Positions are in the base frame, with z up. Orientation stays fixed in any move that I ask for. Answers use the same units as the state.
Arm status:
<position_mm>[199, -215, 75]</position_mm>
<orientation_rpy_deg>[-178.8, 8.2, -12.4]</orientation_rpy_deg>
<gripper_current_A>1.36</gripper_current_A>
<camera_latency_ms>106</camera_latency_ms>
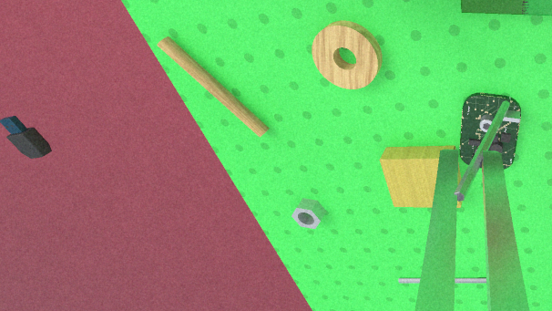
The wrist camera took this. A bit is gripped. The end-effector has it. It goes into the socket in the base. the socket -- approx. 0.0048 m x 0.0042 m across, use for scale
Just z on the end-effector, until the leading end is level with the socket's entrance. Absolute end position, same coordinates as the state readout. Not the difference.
[199, -215, 63]
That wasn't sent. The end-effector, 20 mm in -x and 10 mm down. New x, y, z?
[179, -215, 65]
